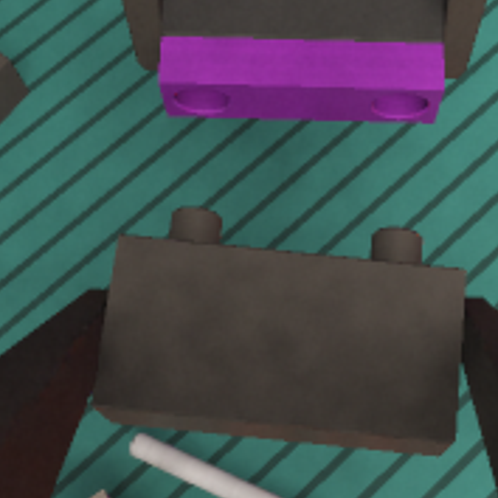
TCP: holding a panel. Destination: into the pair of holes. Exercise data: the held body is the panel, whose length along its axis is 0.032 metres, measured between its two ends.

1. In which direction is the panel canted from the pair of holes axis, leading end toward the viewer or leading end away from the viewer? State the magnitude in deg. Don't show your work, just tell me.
0°
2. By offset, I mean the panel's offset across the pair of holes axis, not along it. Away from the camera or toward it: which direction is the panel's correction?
Toward the camera.
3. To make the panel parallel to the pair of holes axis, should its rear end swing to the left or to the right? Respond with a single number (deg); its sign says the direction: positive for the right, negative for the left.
5
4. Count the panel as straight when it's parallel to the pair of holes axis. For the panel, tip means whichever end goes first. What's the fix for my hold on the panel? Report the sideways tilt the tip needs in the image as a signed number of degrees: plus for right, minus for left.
-5°
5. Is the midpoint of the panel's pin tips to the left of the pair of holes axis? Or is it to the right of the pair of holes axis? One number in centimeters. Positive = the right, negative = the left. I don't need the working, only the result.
0.0
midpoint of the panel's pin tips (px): (297, 224)
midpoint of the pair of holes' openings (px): (301, 103)
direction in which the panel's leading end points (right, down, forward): [0.10, -0.95, 0.30]
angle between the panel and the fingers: 55°
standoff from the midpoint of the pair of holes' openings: 1.9 cm
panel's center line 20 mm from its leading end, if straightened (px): (294, 350)
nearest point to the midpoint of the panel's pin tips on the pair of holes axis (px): (298, 216)
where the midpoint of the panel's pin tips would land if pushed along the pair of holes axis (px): (300, 112)
